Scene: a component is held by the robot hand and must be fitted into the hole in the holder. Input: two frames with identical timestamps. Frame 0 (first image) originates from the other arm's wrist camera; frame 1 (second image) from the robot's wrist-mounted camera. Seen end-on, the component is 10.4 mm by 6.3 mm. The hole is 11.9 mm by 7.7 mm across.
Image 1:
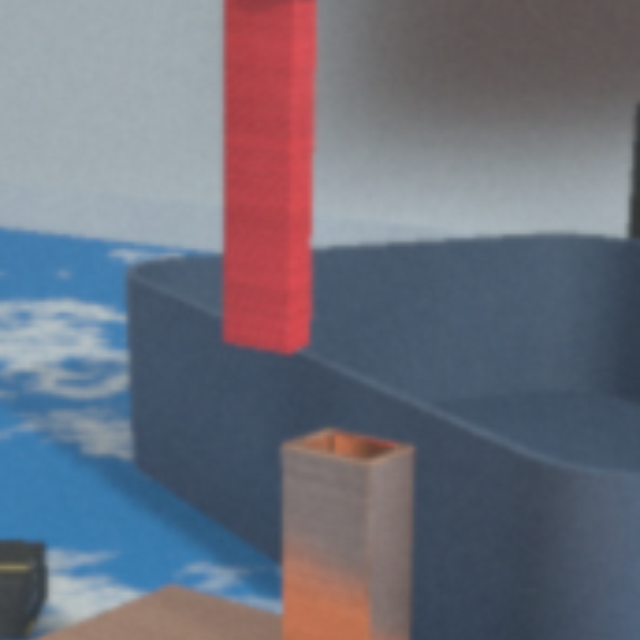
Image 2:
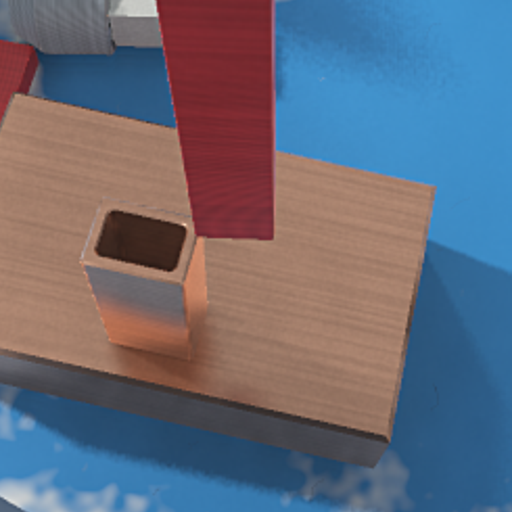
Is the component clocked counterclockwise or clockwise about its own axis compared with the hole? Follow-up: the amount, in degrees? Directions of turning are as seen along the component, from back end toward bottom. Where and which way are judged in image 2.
counterclockwise, 10°
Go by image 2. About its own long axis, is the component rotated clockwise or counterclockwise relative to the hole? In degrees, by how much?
counterclockwise, 10°
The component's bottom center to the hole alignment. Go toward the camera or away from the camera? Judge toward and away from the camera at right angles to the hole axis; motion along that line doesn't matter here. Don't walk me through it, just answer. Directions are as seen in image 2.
away
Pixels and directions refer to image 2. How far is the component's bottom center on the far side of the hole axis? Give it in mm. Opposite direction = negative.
-4.3
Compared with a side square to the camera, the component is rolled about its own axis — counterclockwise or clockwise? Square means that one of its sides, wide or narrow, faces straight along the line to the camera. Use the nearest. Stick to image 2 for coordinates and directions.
clockwise
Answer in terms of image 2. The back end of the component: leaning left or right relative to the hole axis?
left
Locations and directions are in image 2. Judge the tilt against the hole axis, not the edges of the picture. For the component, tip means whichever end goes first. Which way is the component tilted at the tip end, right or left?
Right
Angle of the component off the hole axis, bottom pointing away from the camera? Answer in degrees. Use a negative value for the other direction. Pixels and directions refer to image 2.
-3
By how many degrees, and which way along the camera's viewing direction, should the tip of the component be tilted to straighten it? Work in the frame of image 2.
3° away from the camera
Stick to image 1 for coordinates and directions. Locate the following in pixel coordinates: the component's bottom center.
(266, 342)
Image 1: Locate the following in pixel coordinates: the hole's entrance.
(348, 444)
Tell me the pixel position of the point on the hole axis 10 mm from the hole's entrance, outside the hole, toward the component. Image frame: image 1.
(348, 373)
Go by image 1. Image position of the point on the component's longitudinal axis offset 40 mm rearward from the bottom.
(270, 40)
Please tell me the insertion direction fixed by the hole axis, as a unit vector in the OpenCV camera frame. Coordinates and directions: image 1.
[-0.03, 0.92, 0.38]
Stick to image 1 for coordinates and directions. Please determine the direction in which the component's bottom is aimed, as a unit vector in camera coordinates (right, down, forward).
[-0.06, 0.90, 0.43]
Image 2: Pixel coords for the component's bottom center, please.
(235, 218)
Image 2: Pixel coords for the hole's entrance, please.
(141, 239)
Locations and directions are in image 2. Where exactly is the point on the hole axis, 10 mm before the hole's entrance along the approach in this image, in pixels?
(135, 207)
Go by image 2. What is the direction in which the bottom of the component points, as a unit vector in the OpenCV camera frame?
[-0.03, 0.42, 0.91]
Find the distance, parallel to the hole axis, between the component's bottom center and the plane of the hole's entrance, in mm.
12.5 mm
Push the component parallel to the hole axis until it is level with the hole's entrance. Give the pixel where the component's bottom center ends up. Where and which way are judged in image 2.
(235, 257)
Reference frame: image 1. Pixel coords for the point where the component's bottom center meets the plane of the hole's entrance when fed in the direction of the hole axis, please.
(267, 428)
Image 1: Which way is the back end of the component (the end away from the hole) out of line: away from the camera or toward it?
Toward it
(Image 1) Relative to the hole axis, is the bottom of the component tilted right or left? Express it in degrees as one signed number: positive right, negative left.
-1
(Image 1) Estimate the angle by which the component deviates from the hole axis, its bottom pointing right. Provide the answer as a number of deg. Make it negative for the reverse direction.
-1
